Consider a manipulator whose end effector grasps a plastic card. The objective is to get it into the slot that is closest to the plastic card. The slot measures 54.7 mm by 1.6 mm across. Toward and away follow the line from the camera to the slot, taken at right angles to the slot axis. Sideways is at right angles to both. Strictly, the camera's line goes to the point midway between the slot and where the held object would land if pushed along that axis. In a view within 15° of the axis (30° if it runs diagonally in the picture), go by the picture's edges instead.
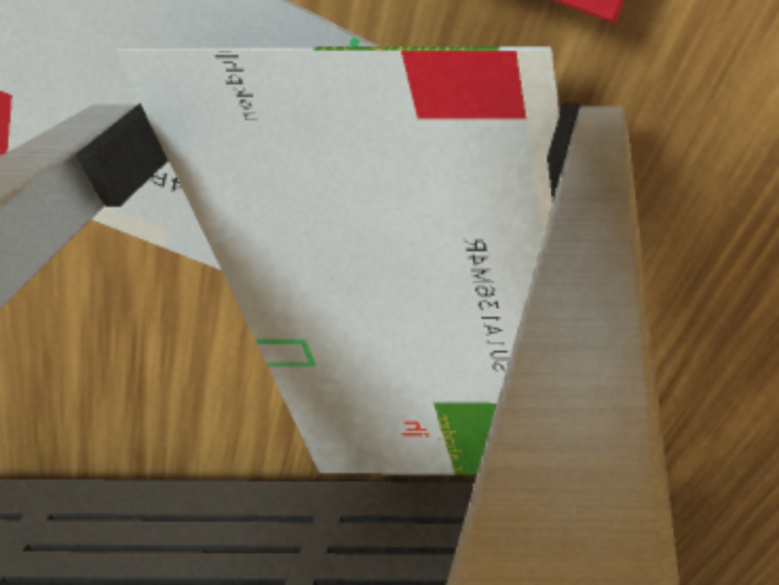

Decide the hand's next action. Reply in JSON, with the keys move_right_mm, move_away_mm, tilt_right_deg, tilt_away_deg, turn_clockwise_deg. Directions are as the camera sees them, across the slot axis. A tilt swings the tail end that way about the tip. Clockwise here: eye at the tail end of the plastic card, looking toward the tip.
{"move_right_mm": -0.2, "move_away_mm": 0.1, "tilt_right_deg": 0, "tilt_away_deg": 0, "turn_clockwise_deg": 0}
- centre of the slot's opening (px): (473, 520)
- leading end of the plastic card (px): (461, 472)
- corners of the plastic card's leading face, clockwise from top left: (329, 470), (594, 471), (594, 475), (327, 474)
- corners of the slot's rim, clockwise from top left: (344, 515), (604, 517), (603, 524), (341, 522)
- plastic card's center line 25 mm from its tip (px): (434, 383)
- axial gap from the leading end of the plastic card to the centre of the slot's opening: 15.7 mm
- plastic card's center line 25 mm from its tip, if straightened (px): (435, 383)
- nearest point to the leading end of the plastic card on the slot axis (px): (459, 472)
